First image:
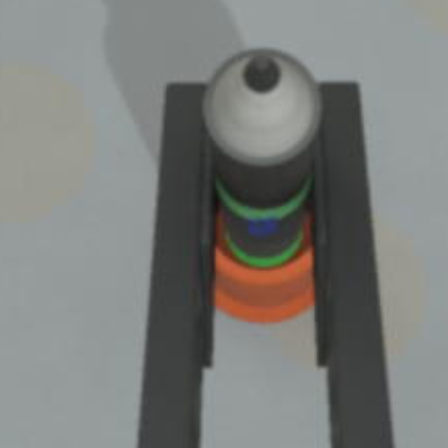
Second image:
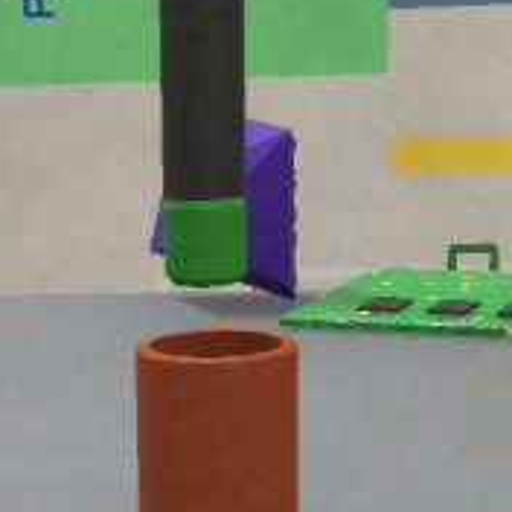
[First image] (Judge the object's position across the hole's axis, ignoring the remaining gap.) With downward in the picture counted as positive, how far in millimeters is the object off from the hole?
+3 mm
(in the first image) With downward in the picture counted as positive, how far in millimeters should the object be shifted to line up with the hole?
-3 mm
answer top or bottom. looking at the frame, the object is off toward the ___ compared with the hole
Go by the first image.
bottom
